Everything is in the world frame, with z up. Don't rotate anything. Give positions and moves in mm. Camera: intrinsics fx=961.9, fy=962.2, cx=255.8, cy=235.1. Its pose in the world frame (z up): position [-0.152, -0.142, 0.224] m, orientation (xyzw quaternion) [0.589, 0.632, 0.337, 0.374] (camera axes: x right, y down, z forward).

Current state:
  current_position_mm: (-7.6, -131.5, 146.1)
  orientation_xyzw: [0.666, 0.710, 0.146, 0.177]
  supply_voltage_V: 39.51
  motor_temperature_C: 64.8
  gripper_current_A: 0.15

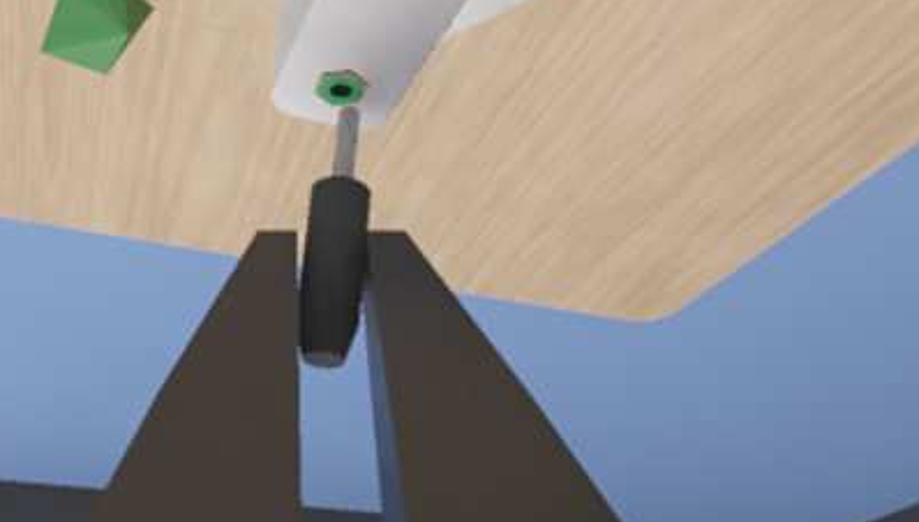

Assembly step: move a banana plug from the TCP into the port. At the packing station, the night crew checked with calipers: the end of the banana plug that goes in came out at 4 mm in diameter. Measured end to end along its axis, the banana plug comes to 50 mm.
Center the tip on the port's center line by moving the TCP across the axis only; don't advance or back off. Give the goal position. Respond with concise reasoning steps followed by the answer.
Now at (-7.6, -131.5, 146.1)
Move by (4.3, -1.4, 0.0)
x: -7.6 + 4.3 = -3.3
y: -131.5 - 1.4 = -132.9
z: 146.1 + 0.0 = 146.1
Answer: (-3.3, -132.9, 146.1)
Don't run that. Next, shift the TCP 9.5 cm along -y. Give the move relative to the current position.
(0.0, -95.0, 0.0)
